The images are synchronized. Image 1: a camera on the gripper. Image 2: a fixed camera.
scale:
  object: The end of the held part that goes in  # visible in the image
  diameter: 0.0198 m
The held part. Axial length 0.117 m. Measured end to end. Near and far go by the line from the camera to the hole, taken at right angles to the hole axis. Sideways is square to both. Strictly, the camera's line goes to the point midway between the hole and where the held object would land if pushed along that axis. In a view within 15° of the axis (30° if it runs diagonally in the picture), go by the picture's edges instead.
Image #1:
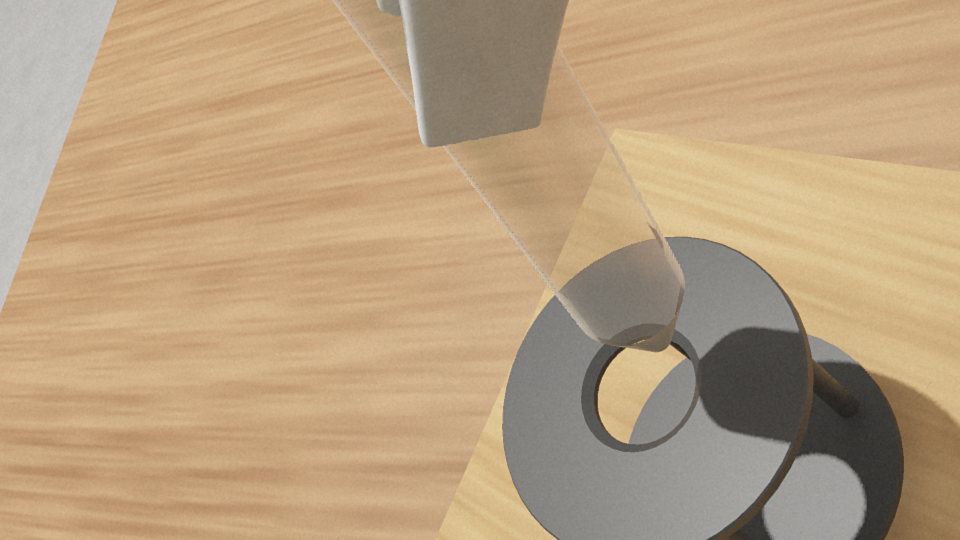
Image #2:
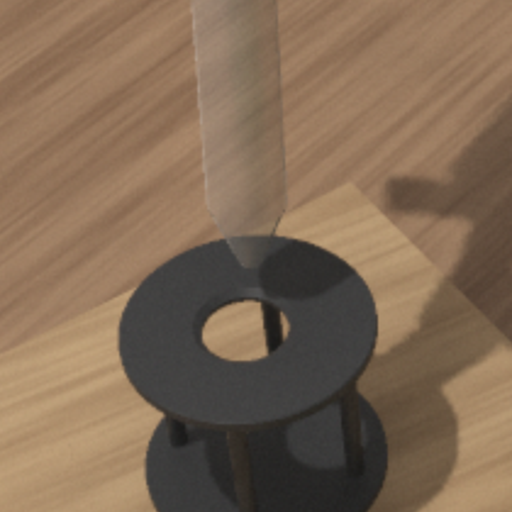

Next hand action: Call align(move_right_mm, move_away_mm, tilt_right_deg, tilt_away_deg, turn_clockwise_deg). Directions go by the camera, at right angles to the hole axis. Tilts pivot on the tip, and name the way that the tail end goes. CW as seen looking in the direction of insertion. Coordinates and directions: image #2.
align(-3.7, -9.9, -3, -11, 0)
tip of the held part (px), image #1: (658, 340)
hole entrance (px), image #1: (639, 386)
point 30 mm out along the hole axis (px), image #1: (556, 330)
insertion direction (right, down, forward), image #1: [0.58, 0.40, 0.71]
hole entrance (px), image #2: (244, 324)
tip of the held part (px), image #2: (250, 263)
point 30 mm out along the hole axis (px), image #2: (232, 240)
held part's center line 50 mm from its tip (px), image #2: (239, 89)
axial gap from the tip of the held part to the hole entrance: 12 mm
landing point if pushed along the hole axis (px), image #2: (255, 294)
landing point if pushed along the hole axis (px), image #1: (686, 361)
